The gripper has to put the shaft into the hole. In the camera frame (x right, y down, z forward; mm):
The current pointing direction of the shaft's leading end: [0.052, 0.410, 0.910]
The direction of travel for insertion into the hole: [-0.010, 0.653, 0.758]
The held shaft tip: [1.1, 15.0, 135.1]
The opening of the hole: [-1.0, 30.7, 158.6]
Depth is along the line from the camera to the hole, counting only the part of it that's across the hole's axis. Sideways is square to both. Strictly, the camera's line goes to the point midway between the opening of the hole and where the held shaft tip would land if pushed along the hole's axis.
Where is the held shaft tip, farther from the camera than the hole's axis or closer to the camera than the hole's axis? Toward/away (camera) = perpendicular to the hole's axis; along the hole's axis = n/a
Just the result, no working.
closer

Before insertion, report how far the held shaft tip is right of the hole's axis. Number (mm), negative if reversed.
1.9

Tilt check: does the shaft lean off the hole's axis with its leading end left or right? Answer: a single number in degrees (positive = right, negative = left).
3

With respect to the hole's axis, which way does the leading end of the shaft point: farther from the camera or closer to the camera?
farther
